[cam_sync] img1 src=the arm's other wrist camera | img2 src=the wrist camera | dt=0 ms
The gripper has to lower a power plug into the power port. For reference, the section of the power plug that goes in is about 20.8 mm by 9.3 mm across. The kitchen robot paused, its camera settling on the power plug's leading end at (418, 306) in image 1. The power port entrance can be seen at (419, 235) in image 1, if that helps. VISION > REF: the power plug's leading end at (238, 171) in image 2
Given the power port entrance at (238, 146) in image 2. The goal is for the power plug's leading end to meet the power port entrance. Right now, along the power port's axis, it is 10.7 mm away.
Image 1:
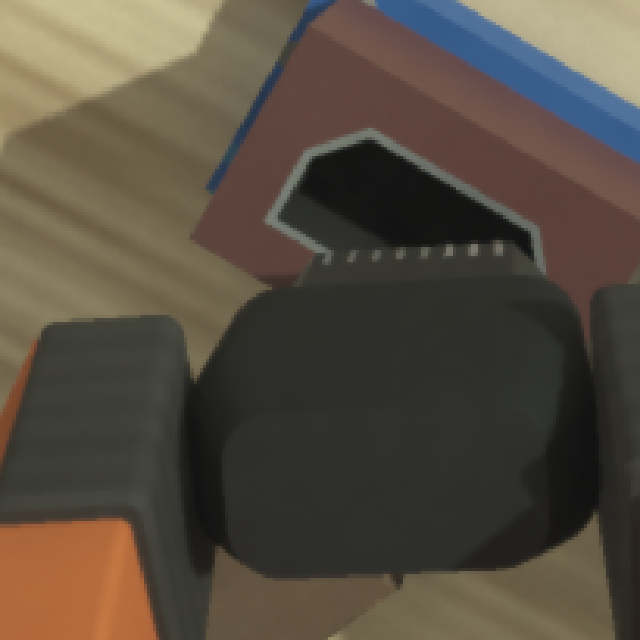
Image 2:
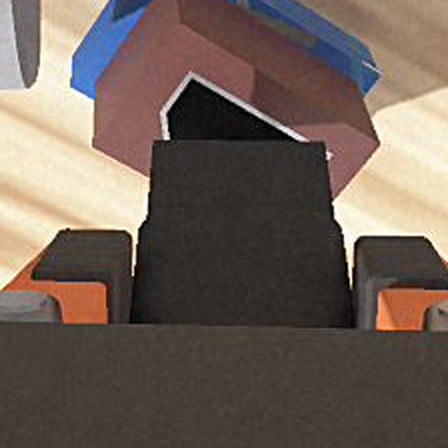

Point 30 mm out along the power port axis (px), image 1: (364, 370)
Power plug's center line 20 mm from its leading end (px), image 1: (403, 390)
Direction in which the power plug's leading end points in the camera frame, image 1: [0.06, -0.16, 0.99]
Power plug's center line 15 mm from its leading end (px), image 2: (240, 245)
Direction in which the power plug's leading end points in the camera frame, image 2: [-0.01, -0.60, 0.80]
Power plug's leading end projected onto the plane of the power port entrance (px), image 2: (231, 130)
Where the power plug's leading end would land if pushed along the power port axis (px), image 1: (434, 263)
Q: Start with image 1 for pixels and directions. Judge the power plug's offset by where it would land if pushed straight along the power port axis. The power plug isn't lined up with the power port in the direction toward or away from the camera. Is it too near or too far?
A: Too far
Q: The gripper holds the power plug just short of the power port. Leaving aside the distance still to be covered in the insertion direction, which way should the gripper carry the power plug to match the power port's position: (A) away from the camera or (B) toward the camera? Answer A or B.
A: B
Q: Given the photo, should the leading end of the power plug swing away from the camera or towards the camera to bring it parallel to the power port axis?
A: Towards
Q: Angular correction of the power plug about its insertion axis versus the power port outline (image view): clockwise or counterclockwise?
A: clockwise
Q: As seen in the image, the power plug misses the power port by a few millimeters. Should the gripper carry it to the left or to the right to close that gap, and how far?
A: To the left, 2 mm
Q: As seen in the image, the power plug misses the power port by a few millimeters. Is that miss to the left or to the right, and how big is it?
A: To the right, 2 mm
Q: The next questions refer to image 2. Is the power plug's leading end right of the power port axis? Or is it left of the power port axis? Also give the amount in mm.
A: 1 mm left
